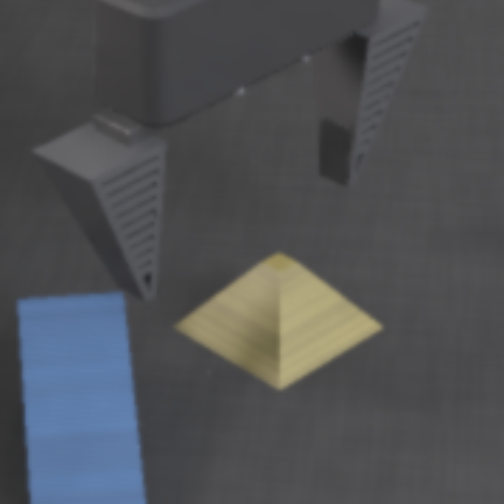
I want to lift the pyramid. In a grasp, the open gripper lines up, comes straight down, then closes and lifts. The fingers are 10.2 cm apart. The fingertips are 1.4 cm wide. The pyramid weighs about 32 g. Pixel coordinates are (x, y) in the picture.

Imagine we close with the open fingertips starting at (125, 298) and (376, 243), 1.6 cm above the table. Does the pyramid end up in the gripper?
No.
